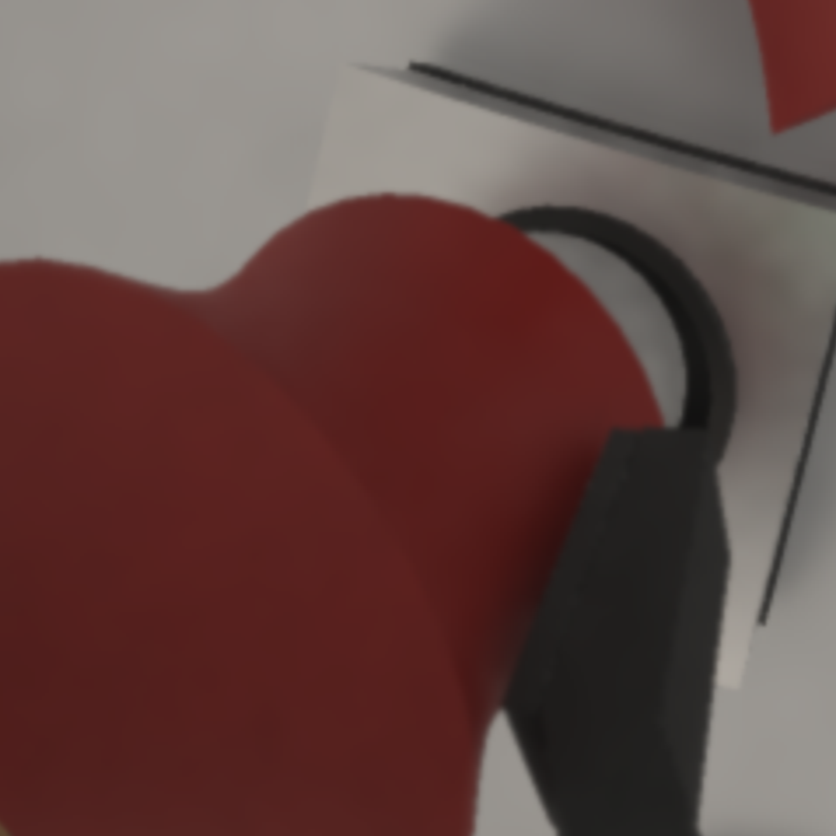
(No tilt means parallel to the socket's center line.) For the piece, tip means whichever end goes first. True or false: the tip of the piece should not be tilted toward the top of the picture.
True

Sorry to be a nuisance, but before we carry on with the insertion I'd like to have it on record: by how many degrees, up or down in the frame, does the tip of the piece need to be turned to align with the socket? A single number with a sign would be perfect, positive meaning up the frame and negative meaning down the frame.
-2.6°

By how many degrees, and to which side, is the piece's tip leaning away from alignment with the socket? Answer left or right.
4.1 degrees, right

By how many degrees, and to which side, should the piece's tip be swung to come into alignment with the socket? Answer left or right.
4.1 degrees, left

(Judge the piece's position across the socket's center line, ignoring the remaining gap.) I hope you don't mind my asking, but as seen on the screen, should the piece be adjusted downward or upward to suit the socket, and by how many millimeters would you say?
Downward, 2.4 mm

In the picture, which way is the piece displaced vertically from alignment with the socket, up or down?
Up
